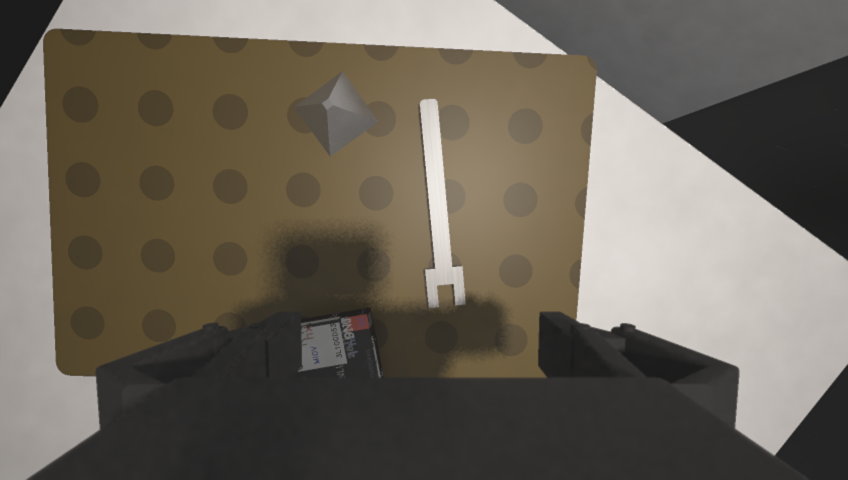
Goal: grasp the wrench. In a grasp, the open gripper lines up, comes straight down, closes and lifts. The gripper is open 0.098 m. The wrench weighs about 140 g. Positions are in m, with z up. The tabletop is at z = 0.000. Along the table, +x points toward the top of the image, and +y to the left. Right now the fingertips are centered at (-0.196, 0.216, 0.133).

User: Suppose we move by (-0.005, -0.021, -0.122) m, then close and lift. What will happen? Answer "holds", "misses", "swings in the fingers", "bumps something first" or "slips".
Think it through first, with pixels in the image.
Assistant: Open fingertips: (384, 287) and (512, 287)
Their height above the table: 0.010 m
Way in: clear.
Between the pads: nothing. They close 0.003 m short of it.
Answer: misses
